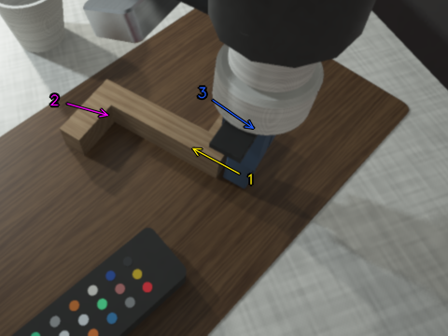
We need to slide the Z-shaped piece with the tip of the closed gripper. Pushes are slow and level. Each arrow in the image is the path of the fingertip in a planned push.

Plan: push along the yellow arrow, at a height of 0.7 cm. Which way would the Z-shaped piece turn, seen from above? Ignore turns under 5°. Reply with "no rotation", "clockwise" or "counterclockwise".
no rotation
